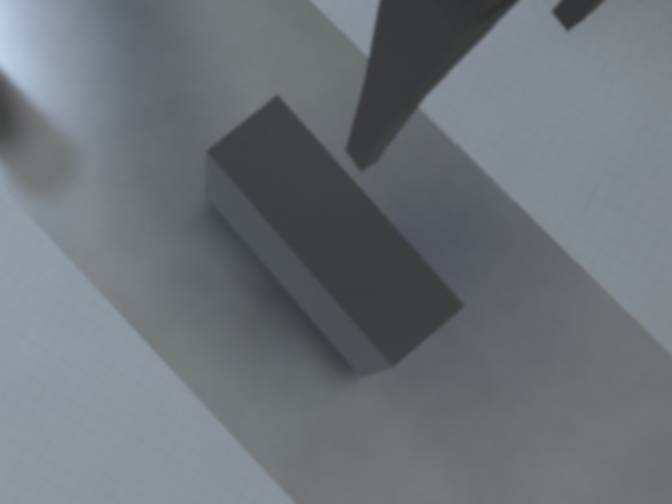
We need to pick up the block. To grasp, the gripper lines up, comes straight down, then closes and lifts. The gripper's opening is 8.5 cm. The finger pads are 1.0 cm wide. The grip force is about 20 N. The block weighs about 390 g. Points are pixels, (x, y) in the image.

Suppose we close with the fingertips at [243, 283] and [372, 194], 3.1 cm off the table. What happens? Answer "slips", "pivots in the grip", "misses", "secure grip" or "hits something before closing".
secure grip
